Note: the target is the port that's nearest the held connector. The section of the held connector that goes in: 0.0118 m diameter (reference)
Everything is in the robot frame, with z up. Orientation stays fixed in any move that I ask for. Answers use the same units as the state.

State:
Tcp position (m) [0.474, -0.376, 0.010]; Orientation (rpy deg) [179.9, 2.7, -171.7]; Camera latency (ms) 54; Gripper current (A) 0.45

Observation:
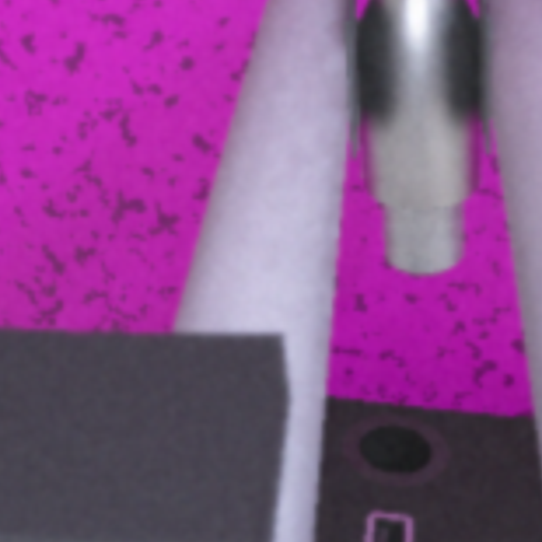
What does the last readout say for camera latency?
54 ms
